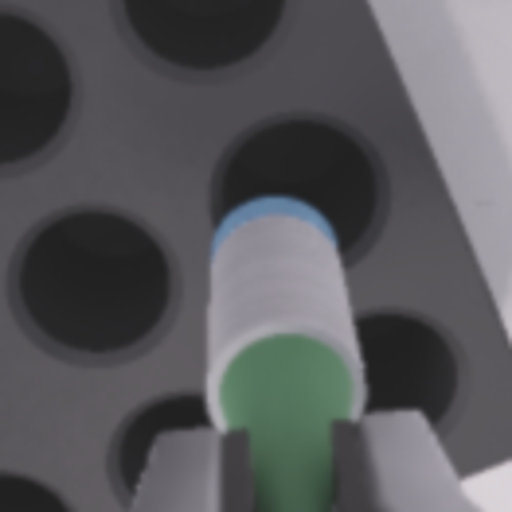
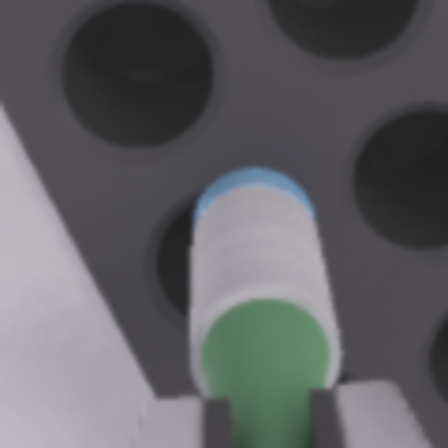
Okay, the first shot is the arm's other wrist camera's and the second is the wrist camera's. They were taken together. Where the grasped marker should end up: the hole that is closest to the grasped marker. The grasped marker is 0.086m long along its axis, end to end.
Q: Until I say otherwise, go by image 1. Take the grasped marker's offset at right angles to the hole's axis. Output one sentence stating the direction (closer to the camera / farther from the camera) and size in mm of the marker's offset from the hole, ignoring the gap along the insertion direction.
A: The marker is 7.0 mm farther from the camera.
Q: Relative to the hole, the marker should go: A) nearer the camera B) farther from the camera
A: A
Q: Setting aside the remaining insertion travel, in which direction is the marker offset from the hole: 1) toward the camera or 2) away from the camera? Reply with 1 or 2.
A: 2
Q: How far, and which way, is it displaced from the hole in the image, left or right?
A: 4.4 mm left
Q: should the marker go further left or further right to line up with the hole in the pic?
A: further right
